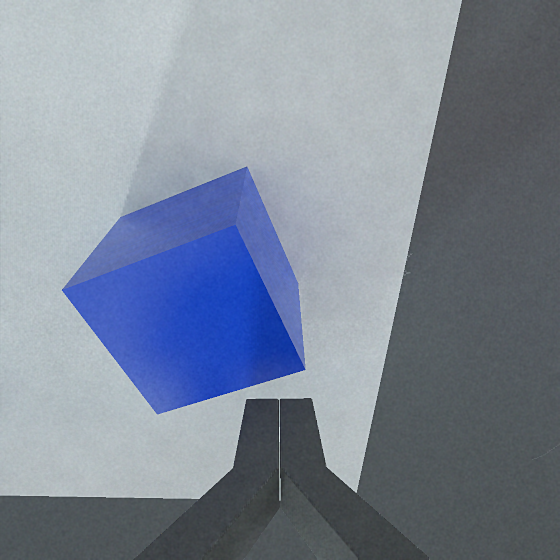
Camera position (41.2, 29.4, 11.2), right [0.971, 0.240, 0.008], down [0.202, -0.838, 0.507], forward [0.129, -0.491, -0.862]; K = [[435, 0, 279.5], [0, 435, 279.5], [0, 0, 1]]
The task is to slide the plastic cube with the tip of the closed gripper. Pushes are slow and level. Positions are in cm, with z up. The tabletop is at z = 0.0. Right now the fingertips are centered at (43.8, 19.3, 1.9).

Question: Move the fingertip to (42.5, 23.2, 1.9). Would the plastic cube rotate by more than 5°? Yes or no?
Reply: Yes

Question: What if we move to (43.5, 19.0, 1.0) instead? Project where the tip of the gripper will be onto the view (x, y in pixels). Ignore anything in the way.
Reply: (268, 404)
